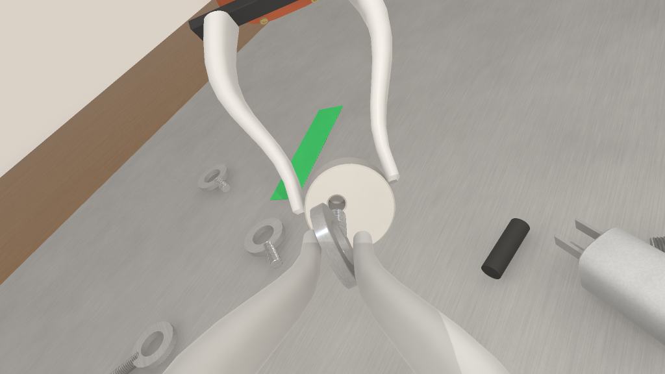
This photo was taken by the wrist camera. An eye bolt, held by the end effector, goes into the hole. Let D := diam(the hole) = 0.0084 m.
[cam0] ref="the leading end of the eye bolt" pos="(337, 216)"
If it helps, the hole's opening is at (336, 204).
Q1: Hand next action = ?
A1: It's lined up and straight, so push it straight in.
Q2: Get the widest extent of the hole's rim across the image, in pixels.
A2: 17 px
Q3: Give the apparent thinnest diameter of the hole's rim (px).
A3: 17 px
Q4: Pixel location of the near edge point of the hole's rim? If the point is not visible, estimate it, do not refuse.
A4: (336, 195)
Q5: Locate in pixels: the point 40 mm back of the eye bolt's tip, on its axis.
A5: (336, 252)
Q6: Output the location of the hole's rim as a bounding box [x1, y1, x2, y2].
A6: [328, 195, 345, 212]
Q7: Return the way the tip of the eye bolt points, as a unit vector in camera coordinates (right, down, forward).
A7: [0.01, -0.25, 0.97]
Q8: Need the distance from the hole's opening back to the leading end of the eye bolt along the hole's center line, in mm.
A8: 20 mm
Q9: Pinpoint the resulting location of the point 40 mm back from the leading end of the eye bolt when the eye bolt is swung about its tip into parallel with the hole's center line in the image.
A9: (337, 251)
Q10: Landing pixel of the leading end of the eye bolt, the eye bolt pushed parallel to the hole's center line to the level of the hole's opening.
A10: (336, 204)
